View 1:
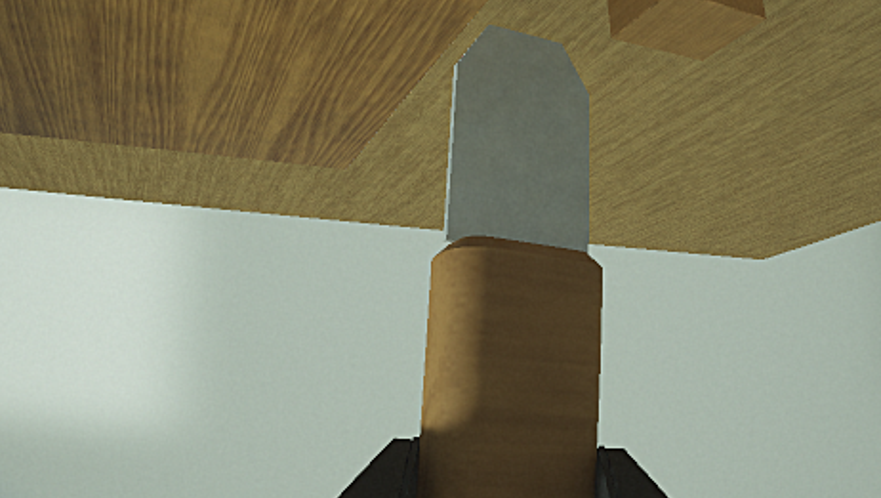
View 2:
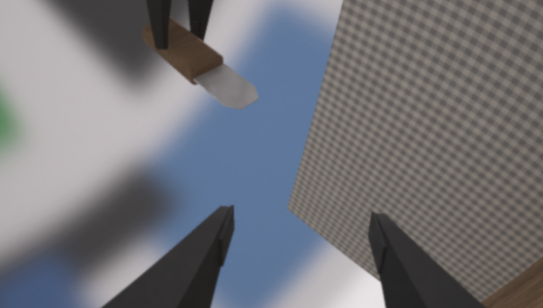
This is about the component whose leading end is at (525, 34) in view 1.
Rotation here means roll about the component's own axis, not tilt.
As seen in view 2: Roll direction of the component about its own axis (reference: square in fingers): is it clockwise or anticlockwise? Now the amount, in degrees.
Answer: anticlockwise, 24°
